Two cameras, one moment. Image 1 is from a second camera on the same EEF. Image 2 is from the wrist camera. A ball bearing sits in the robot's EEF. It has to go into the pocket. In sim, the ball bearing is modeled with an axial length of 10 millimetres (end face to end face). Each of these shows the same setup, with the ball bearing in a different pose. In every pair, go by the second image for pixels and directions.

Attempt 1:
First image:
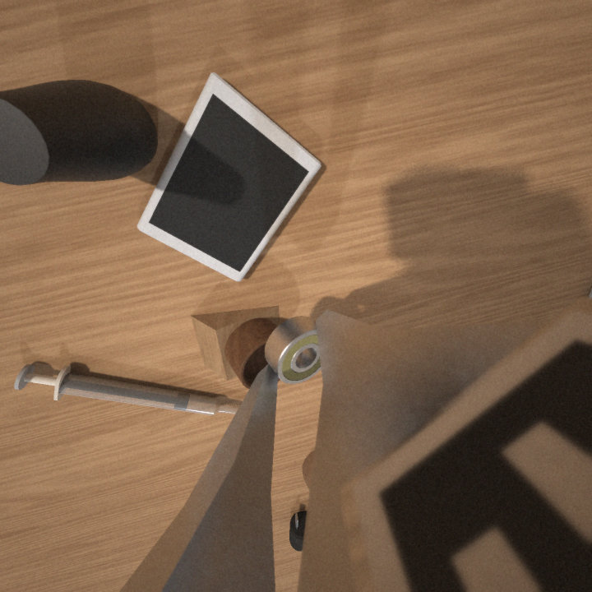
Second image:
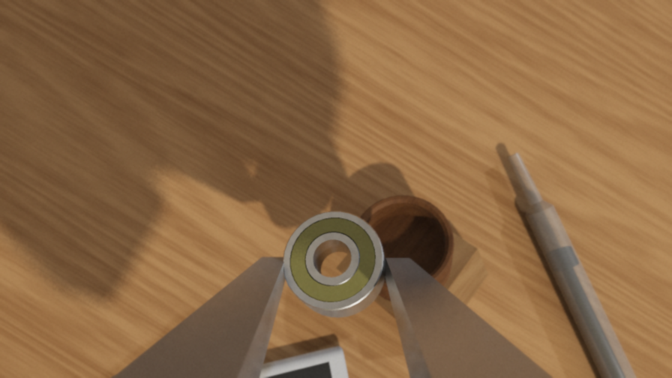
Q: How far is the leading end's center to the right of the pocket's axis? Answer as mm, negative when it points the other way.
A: -19.2
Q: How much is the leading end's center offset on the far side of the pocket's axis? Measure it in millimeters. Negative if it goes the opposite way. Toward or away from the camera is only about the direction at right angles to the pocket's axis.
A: -5.2
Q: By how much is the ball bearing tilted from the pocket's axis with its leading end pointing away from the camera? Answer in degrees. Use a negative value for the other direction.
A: 2
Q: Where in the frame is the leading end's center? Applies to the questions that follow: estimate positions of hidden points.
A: (338, 269)
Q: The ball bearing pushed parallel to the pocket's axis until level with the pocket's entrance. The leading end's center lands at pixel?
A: (346, 280)
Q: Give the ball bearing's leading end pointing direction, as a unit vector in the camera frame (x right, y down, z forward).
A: [0.16, 0.42, 0.89]

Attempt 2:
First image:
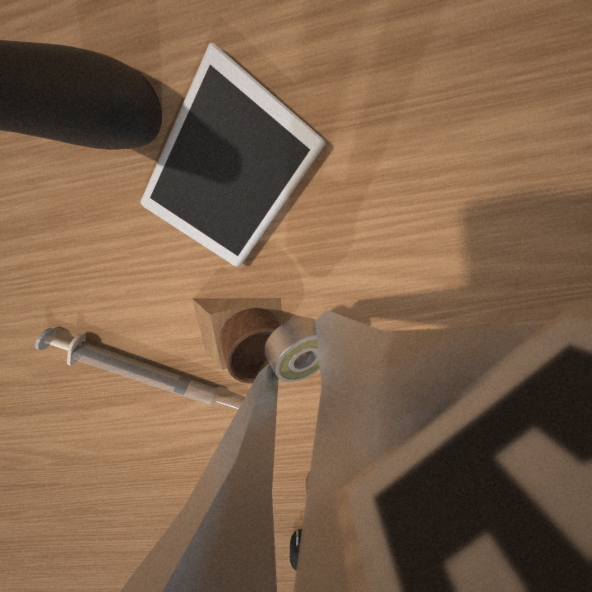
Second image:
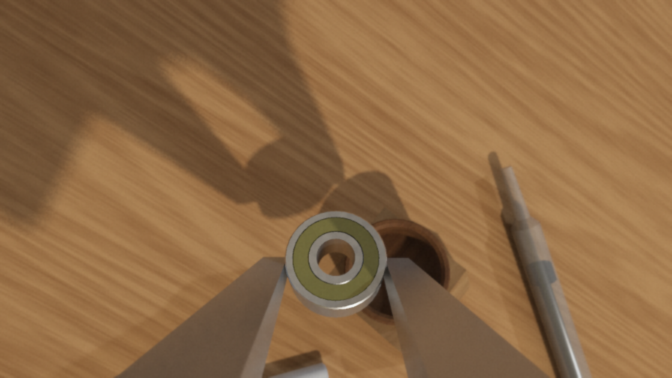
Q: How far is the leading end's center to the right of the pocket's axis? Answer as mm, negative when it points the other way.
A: -16.5
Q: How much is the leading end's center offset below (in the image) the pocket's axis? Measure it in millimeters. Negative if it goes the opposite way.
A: 0.8
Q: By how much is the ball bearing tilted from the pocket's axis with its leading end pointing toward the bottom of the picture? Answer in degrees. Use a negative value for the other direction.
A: 9
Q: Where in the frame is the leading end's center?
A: (335, 269)
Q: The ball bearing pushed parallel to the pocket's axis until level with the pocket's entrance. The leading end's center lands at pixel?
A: (338, 273)
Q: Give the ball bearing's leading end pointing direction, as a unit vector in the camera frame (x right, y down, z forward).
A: [0.00, 0.45, 0.89]
